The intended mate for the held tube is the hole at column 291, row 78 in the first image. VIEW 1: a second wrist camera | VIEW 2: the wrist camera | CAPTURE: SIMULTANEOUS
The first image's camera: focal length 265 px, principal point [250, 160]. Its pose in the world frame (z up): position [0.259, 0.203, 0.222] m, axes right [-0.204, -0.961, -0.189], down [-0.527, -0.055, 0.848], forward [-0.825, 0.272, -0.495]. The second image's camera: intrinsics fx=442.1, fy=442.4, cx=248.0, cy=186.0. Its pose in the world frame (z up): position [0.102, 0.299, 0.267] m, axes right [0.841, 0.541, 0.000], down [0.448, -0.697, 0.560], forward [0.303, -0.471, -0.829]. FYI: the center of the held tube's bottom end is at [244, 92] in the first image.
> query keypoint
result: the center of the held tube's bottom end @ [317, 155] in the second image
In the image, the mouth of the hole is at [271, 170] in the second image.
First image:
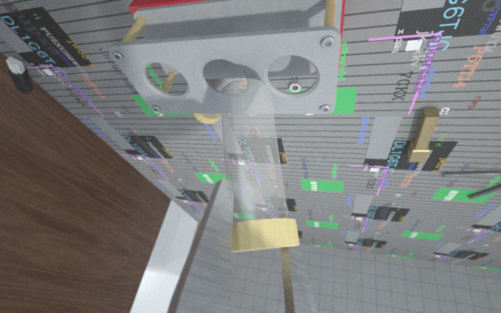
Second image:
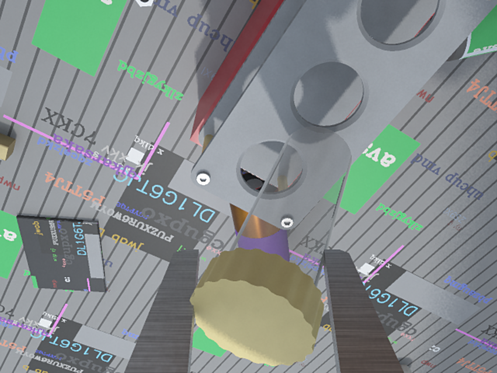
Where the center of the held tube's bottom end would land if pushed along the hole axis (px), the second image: [312, 136]
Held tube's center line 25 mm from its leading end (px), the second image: [301, 196]
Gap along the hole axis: 14.6 mm
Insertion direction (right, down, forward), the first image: [0.19, -0.85, 0.49]
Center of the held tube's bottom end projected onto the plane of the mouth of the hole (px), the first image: [250, 73]

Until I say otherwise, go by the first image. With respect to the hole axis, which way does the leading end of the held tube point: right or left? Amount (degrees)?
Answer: 17 deg left

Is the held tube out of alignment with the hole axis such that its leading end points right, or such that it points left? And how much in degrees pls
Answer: 17 deg left

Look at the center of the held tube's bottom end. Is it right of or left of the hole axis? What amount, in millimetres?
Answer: 22.0 mm left
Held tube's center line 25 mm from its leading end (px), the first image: [249, 137]

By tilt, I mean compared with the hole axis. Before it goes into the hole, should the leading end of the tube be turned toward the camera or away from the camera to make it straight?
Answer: away

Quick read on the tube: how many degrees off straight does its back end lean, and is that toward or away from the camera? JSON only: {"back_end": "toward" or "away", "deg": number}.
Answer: {"back_end": "away", "deg": 9}
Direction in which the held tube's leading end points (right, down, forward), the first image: [-0.10, -0.94, 0.33]
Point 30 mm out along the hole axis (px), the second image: [275, 215]
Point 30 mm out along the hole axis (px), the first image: [284, 122]

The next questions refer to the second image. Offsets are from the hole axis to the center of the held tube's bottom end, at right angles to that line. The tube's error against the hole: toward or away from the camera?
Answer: Toward

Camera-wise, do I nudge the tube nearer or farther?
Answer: farther
